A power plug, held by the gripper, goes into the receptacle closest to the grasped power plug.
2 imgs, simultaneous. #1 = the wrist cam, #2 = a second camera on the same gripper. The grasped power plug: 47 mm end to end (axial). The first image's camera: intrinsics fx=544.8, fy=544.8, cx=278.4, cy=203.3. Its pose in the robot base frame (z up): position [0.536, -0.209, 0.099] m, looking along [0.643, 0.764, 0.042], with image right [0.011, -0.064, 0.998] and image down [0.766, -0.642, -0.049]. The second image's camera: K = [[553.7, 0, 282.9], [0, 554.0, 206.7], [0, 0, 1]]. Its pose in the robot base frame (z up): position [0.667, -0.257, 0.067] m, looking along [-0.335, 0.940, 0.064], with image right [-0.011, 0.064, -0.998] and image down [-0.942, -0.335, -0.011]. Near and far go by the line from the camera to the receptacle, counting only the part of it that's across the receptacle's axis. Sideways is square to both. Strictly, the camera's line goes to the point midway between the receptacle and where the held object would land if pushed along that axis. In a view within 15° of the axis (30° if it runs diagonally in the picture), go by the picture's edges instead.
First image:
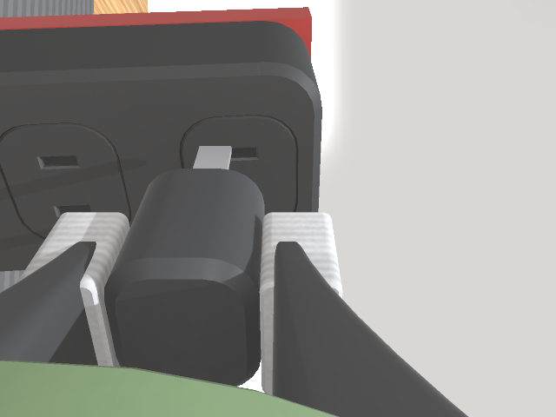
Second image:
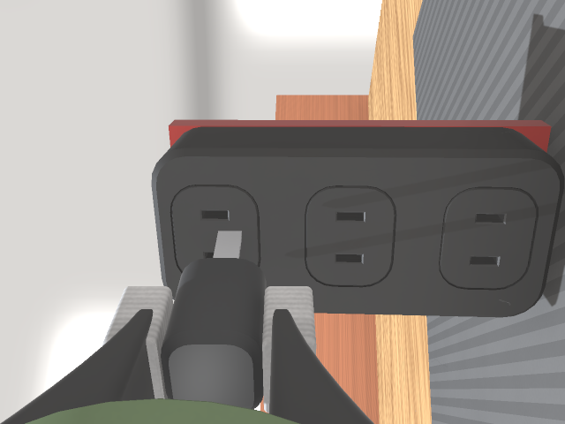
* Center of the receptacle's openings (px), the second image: [215, 236]
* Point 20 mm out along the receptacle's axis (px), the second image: [201, 271]
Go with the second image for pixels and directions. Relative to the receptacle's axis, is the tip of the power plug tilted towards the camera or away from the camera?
Towards
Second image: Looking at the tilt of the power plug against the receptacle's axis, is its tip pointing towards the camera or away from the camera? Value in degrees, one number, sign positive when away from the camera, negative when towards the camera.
-5.3
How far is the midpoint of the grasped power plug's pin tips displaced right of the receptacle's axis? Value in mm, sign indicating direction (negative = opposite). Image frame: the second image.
+5.5
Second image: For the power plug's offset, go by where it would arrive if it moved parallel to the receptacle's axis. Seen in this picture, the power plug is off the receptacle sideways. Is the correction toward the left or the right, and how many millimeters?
Toward the left, 5.5 mm
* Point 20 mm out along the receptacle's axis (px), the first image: [241, 240]
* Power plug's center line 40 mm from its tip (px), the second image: [215, 358]
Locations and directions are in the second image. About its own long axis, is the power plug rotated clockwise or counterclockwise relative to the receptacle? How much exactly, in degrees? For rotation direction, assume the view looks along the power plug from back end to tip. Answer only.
Clockwise, 1.0 degrees
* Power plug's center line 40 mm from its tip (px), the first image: [190, 306]
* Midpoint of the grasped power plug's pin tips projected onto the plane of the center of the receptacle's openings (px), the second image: [233, 246]
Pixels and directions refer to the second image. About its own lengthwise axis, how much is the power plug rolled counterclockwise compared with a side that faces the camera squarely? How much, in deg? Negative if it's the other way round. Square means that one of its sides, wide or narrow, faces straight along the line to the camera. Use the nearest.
+9.5
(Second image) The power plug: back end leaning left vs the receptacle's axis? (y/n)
No
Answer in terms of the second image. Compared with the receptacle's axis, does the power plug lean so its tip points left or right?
Left
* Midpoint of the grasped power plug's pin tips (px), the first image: [217, 176]
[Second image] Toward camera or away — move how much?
1.3 mm toward the camera.
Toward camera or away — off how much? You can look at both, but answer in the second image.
1.3 mm away from the camera.
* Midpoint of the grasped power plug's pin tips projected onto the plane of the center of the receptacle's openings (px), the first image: [218, 167]
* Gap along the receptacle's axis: 3.4 mm
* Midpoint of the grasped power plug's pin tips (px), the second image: [231, 252]
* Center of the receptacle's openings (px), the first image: [241, 179]
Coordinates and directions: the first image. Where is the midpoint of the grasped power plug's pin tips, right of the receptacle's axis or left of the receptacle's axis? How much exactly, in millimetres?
Left, 4.9 mm
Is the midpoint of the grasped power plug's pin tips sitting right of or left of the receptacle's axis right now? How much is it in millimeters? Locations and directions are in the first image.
Left, 4.9 mm
